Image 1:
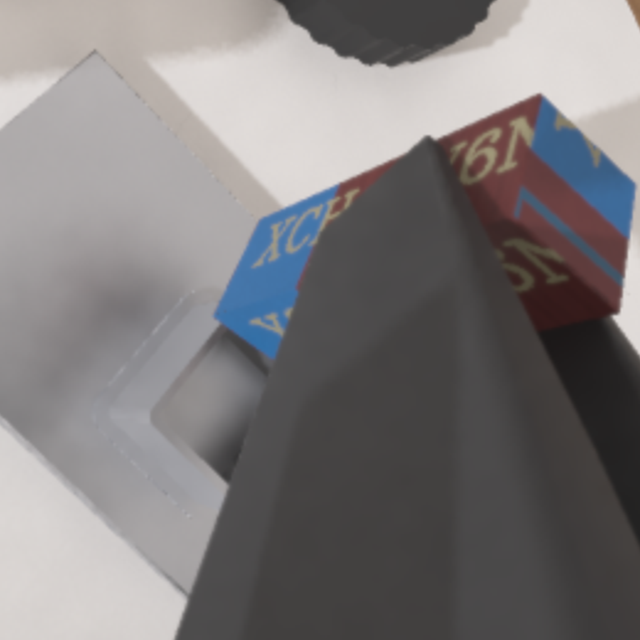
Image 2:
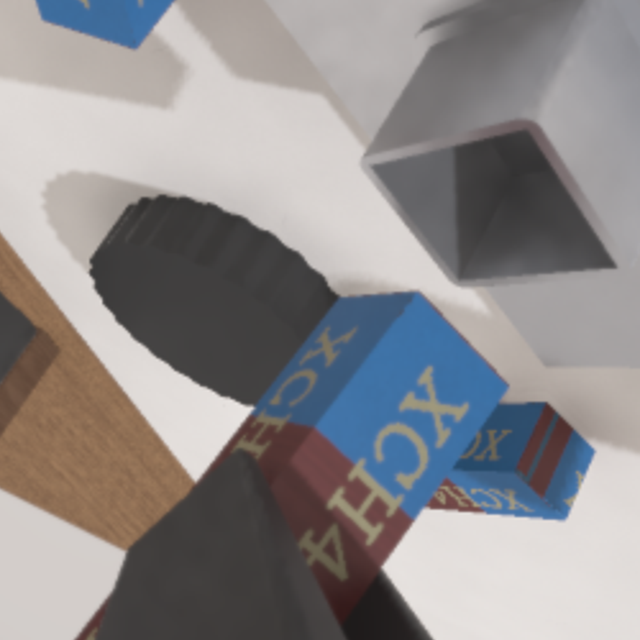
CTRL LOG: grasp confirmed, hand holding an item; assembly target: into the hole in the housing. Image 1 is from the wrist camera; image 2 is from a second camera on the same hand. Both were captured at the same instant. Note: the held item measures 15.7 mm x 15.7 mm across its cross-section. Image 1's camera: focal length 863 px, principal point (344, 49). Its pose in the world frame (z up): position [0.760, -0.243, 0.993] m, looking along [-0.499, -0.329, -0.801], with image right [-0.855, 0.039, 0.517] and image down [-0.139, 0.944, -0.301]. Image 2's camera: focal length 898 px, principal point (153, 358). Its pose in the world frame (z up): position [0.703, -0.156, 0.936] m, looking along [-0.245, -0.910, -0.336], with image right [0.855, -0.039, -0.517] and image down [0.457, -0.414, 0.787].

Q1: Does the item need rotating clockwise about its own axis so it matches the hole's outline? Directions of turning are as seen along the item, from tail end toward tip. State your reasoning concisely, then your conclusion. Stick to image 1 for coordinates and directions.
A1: Across its tip, its midline runs from (235, 266) to (319, 329)
Matched to the hole, that would run from (240, 257) to (315, 337)
So it's rolled about 11° anticlockwise
Answer: yes
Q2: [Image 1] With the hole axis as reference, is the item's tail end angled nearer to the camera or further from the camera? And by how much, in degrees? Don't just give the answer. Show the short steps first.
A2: Tip at (278, 298)
50 mm back along its center line: (568, 202)
If it were straight, that would be at (528, 260)
The difference has a component of 52.7 px further from the camera
At about 7.79 px/mm, that's 52.7 / 7.79 = 6.8 mm
Its tail end leans asin(6.8 / 50) = 8° that way, so its tip points nearer to the camera
Answer: 8 deg further
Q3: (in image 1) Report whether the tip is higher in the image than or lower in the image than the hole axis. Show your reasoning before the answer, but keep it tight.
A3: Tip at (278, 298), hole at (250, 404)
Gap along the axis ≈ 8.8 mm
Pushed straight in, it lands at (251, 302)
Its miss has a component of 101.9 px toward the top of the picture
Scale that way ≈ 7.39 px/mm
Offset = 101.9 / 7.39 = 13.8 mm
Answer: higher
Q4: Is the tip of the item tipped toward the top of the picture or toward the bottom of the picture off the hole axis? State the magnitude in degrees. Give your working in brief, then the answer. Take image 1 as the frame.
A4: Tip at (278, 298)
50 mm back along its center line: (568, 202)
If it were straight, that would be at (528, 260)
The difference has a component of 60.8 px toward the top of the picture
At about 10.78 px/mm, that's 60.8 / 10.78 = 5.6 mm
Its tail end leans asin(5.6 / 50) = 6° that way, so its tip points toward the bottom of the picture
Answer: 6 deg down
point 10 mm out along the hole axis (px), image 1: (283, 406)
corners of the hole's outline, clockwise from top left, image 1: (246, 304), (333, 394), (255, 511), (158, 415)
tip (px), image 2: (421, 337)
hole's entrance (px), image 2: (488, 214)
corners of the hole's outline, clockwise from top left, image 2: (369, 165), (527, 128), (618, 267), (458, 281)
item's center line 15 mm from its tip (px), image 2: (346, 439)
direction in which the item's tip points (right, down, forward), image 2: [0.62, -0.76, 0.19]
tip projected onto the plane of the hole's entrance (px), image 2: (452, 279)
